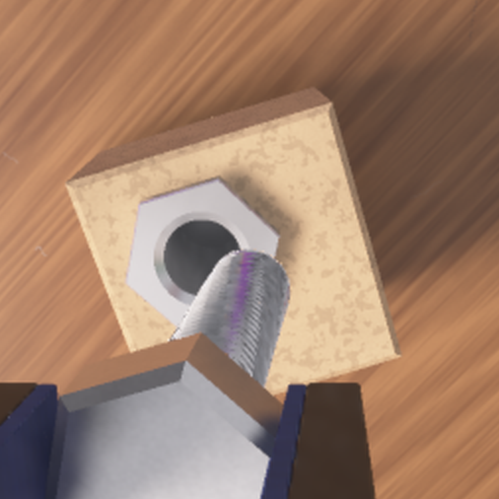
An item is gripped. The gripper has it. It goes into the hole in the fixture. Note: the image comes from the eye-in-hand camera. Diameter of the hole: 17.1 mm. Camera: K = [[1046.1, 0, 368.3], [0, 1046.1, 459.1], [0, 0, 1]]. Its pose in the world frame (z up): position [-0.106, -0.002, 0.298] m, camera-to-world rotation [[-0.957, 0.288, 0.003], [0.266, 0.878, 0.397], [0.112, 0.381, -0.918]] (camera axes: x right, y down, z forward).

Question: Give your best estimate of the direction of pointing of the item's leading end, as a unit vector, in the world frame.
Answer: [-0.11, 0.03, -0.99]
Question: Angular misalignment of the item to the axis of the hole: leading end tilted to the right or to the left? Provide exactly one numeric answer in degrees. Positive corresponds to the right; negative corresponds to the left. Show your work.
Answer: Leading end at (251, 288)
50 mm back along its center line: (216, 364)
If it were straight, that would be at (254, 365)
The difference has a component of 37.7 px to the left
At about 6.71 px/mm, that's 37.7 / 6.71 = 5.6 mm
Its rear end leans asin(5.6 / 50) = 6° that way, so its leading end points to the right
So: +6
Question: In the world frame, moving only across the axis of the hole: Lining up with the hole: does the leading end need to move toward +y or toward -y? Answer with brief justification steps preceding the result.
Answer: Move to the right ≈ -10.3 mm, along [-0.96, 0.27, 0.00]
Move toward the bottom of the picture ≈ 0.2 mm, along [0.27, 0.96, 0.00]
y: -10.3 × 0.27 + 0.2 × 0.96 = -2.6 mm
So: -y
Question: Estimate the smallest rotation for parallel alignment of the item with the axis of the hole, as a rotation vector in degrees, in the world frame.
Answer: [-2, -6, 0]
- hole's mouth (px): (202, 260)
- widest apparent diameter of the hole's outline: 80 px
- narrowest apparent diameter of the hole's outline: 76 px
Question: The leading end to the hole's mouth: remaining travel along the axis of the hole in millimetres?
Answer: Hard to tell when looking along the axis: probably 11 to 36 mm. A look from the side would help.
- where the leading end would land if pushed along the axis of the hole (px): (249, 258)
